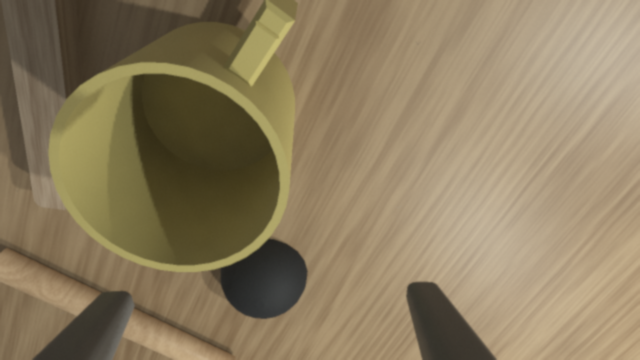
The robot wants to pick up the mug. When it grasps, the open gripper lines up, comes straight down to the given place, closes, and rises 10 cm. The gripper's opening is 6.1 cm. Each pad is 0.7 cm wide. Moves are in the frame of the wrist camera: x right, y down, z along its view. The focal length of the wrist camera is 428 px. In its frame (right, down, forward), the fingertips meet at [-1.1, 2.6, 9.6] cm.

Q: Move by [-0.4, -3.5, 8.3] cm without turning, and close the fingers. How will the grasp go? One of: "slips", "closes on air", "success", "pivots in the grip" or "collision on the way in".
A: success

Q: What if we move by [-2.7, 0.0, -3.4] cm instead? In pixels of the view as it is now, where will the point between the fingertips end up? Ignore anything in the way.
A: [53, 359]

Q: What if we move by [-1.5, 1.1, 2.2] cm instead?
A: [227, 314]

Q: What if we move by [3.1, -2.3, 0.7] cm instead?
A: [401, 191]
